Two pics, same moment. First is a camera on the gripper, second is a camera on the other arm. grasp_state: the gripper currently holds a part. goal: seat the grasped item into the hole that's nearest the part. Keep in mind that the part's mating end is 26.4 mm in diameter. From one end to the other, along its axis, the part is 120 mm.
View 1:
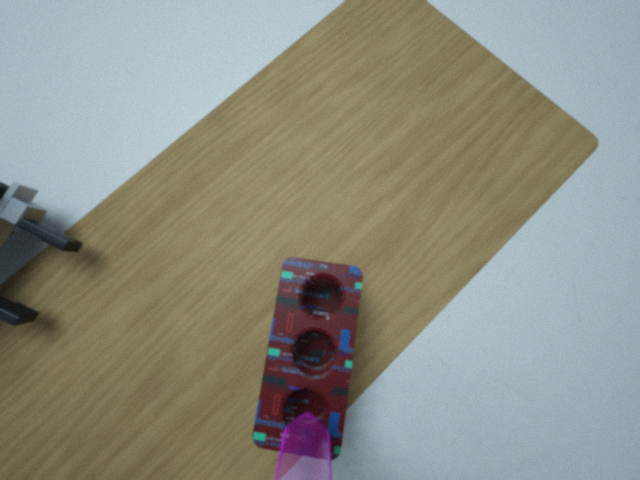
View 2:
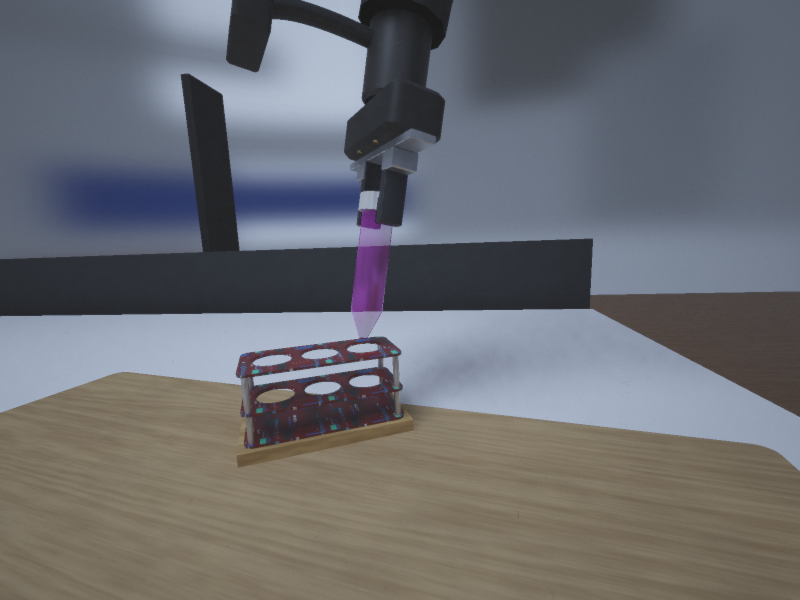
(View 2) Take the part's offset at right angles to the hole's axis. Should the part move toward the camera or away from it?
toward
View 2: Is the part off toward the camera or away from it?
away
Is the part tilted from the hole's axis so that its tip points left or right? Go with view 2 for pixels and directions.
Left
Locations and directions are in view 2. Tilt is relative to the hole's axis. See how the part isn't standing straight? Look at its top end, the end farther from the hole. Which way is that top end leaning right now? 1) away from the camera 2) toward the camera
1
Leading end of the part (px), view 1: (307,416)
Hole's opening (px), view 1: (304,412)
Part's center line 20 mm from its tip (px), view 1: (306,436)
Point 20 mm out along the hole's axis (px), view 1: (302,424)
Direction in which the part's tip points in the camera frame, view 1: [0.00, 0.00, 1.00]
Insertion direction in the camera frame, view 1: [0.02, 0.19, 0.98]
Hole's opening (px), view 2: (364,346)
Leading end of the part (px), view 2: (363,338)
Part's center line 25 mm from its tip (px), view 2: (366,309)
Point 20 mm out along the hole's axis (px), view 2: (363,323)
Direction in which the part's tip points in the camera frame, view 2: [-0.12, 0.99, 0.06]
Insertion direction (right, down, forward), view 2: [0.04, 0.98, 0.17]
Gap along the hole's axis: 6.5 mm
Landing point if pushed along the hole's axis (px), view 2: (363,345)
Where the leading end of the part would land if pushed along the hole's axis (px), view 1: (308,413)
